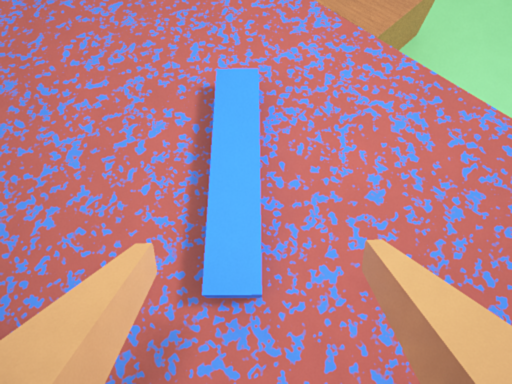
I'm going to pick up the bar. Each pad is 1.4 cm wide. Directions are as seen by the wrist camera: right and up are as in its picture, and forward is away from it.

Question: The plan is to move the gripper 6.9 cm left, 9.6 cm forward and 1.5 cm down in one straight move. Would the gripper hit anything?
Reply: Yes.

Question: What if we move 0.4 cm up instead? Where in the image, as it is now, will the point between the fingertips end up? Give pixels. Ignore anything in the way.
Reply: (259, 244)

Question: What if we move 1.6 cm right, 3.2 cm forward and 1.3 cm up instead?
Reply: (290, 216)

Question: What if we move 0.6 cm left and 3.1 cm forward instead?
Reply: (246, 243)

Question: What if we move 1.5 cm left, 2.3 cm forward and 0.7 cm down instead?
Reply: (227, 259)

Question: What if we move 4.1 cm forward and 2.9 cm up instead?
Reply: (258, 185)

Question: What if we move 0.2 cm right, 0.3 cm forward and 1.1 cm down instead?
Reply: (262, 282)

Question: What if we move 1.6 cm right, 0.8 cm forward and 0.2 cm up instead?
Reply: (295, 247)

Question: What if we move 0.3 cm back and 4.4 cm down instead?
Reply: (259, 371)
